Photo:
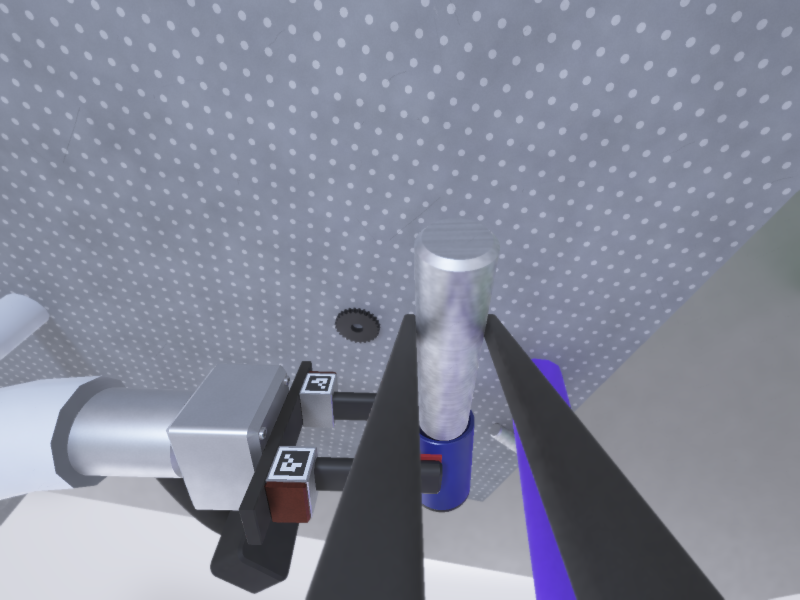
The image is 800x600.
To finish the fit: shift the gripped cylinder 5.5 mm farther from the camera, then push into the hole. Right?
No. Swing the gripped cylinder's tail end 17° farther from the camera, pivoting on its tip. Then make that move, and guide it straight in.
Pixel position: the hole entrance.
[440, 417]
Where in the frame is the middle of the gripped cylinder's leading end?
[442, 417]
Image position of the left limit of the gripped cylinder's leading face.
[421, 416]
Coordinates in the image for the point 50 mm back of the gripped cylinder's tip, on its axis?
[448, 351]
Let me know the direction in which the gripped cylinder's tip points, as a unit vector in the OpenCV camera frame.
[0.02, 0.71, 0.70]
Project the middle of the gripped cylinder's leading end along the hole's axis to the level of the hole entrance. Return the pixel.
[442, 425]
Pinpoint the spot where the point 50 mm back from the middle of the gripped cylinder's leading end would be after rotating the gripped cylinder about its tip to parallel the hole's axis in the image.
[443, 324]
